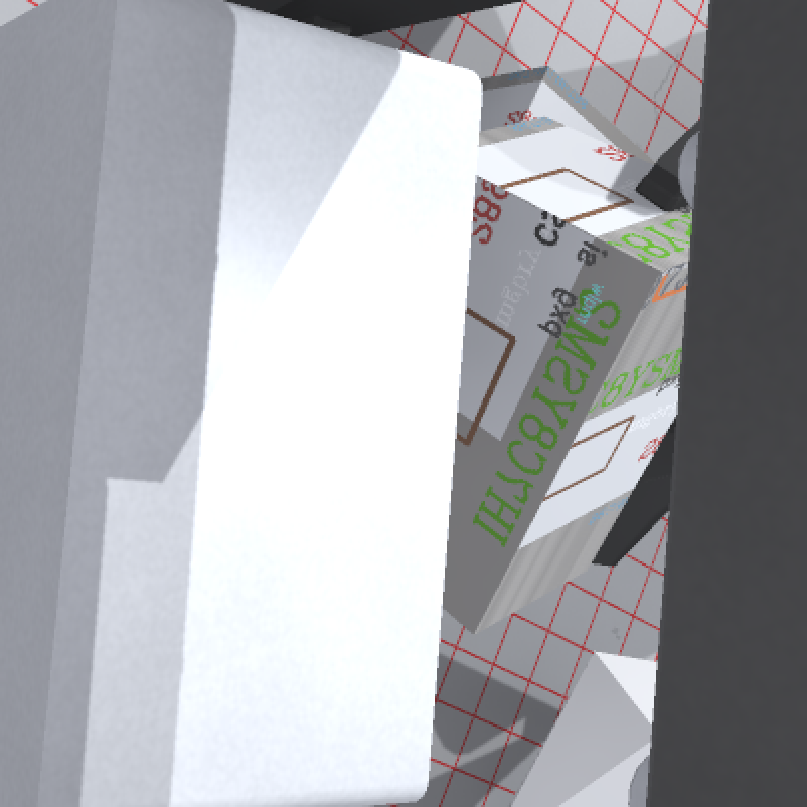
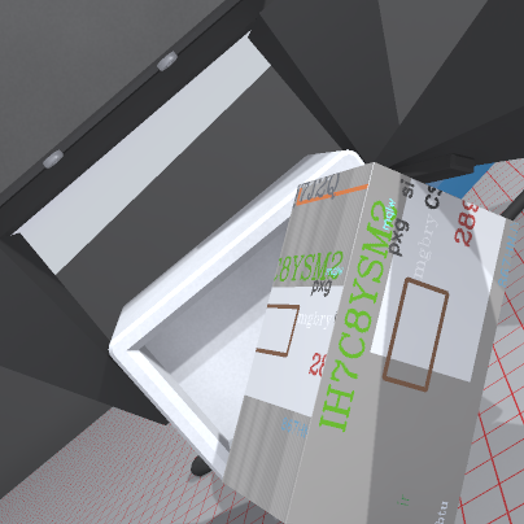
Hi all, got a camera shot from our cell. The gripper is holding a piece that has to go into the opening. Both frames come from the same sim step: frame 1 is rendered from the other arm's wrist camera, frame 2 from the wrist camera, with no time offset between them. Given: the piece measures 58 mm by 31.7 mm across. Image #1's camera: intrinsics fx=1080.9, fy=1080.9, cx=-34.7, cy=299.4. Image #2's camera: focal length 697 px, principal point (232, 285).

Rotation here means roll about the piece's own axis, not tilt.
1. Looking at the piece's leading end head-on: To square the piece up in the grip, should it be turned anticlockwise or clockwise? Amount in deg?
9° clockwise

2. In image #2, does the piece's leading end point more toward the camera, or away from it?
away

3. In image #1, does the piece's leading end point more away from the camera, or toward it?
toward
